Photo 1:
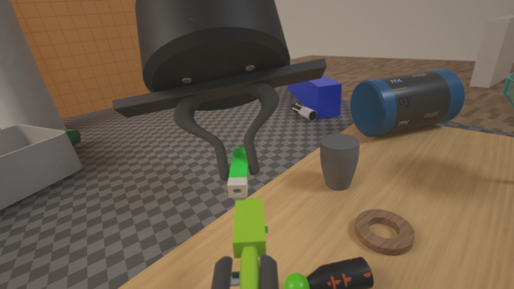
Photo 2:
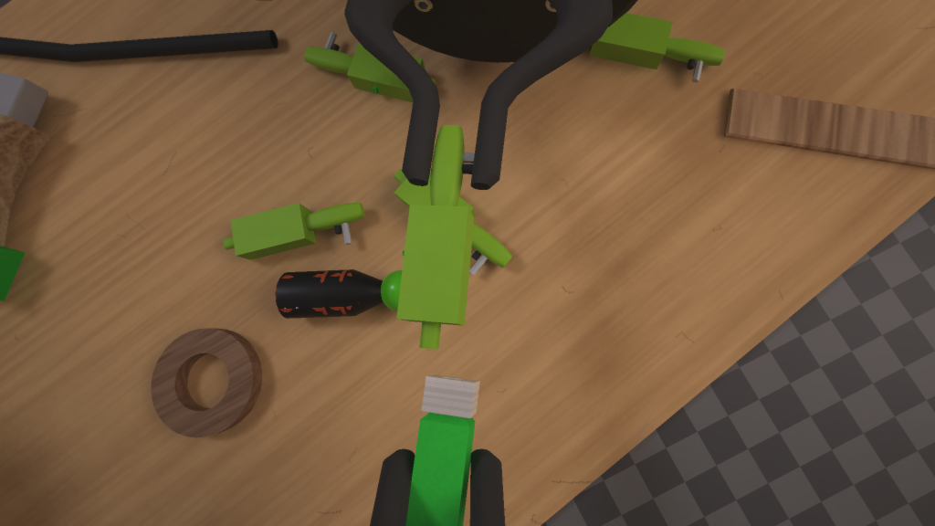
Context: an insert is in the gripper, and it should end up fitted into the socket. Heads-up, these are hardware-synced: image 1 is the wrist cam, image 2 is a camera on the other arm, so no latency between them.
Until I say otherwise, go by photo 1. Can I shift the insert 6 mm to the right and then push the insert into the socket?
No. That move goes the wrong way. Move the insert 6 mm to the left. Then slide it straight in.
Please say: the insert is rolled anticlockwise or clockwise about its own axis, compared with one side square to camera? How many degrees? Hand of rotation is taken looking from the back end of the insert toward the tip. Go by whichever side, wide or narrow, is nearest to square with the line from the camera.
Unclear from this view: probably between 4 deg clockwise and 33 deg anticlockwise. I'd look again from closer, or from another side.
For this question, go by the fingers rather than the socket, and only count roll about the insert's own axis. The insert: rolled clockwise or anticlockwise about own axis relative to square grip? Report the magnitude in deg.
Can't tell exactly from this view: probably between 23 deg clockwise and 15 deg anticlockwise. A closer look or another angle would help.
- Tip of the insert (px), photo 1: (249, 199)
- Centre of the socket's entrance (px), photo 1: (237, 191)
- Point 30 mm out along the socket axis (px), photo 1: (231, 244)
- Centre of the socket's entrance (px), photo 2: (454, 378)
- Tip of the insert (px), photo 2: (429, 348)
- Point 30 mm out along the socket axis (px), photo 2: (473, 225)
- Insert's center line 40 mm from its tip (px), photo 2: (448, 155)
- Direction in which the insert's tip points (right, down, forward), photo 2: [-0.09, 0.98, -0.17]
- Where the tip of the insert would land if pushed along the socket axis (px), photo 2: (425, 374)
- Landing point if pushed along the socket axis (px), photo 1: (249, 192)
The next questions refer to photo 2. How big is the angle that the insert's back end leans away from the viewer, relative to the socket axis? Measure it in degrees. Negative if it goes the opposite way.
-1
